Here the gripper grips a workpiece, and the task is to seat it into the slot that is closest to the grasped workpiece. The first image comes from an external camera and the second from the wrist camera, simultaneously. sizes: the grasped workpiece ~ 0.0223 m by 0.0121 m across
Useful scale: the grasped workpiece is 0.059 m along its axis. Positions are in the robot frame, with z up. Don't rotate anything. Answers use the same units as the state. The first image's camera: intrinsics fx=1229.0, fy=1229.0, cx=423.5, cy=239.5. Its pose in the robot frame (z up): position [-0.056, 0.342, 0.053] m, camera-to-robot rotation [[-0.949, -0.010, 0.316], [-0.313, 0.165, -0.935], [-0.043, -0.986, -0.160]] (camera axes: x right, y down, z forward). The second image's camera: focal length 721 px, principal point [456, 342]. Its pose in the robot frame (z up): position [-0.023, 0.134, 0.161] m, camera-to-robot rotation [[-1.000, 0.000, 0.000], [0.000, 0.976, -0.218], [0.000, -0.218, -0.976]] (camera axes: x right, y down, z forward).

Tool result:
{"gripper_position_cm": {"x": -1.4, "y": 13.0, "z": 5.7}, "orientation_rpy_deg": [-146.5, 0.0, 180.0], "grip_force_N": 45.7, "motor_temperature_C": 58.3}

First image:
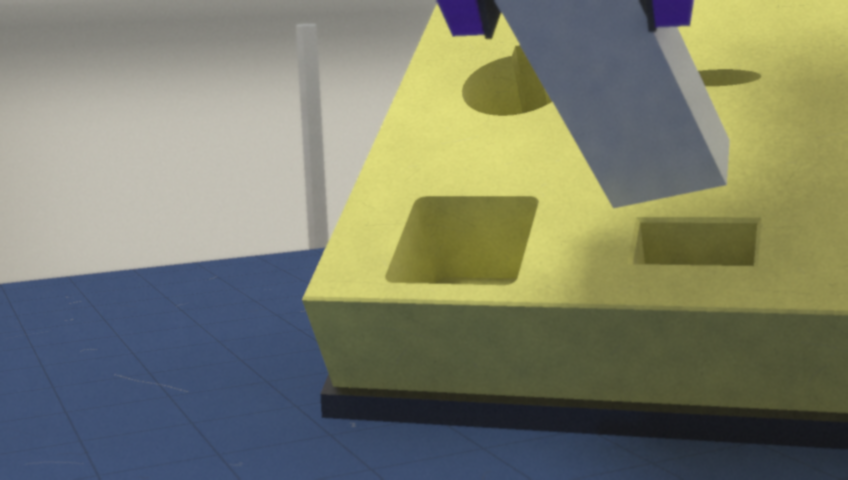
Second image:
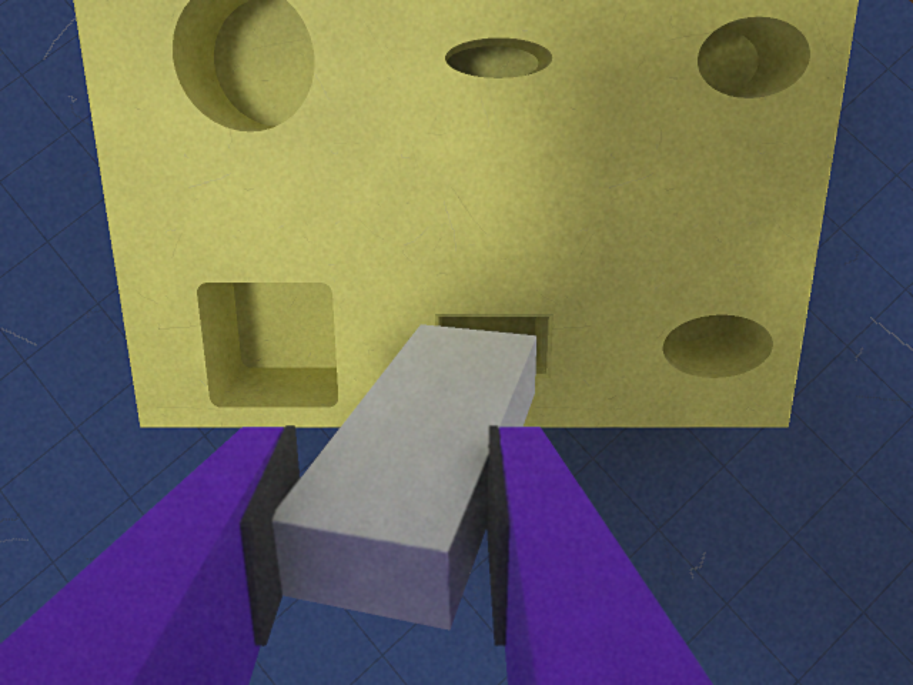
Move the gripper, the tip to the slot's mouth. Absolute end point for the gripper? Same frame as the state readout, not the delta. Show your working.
Now at {"x": -1.4, "y": 13.0, "z": 5.7}
Move by {"x": -0.4, "y": -0.5, "z": -1.3}
x: -1.4 - 0.4 = -1.8
y: 13.0 - 0.5 = 12.5
z: 5.7 - 1.3 = 4.4
So: {"x": -1.8, "y": 12.5, "z": 4.4}
